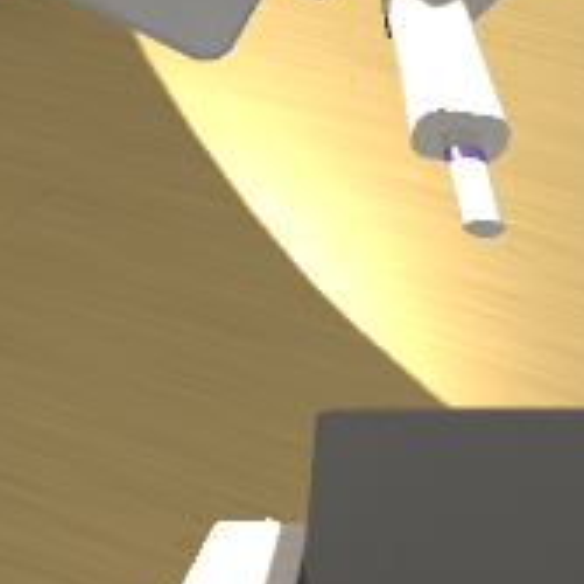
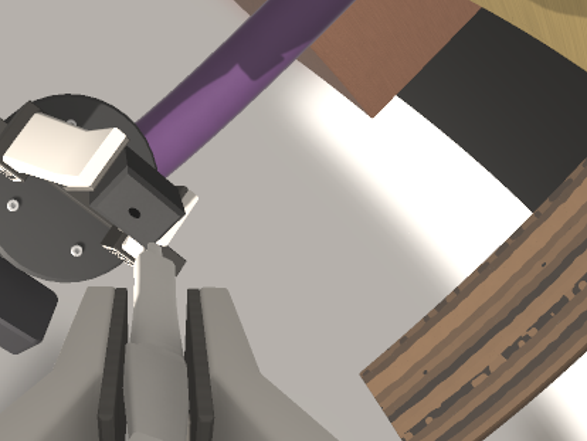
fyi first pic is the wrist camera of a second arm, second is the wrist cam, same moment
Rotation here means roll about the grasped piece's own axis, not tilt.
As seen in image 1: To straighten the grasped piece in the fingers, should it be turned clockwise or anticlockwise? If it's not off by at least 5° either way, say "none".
Clockwise
